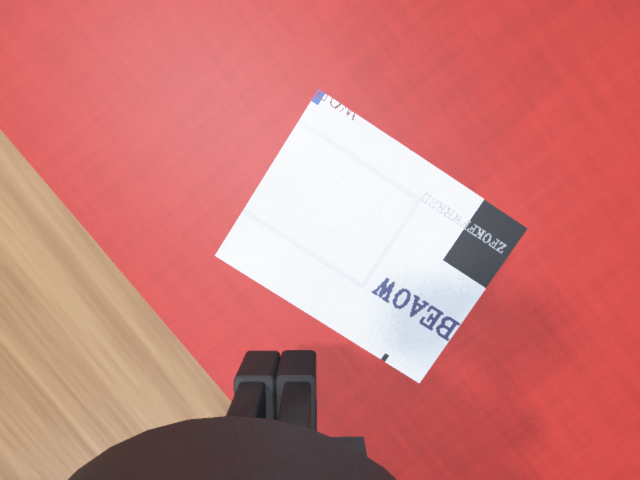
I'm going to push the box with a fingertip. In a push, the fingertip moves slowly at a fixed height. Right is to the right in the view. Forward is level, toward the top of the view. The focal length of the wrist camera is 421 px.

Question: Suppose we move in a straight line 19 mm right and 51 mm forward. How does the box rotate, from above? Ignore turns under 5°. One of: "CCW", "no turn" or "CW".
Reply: CW

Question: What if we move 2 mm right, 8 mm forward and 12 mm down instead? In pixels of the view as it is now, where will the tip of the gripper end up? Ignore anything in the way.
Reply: [290, 349]

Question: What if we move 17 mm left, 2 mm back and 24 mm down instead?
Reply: [241, 364]

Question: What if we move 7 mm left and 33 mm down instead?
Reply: [271, 349]
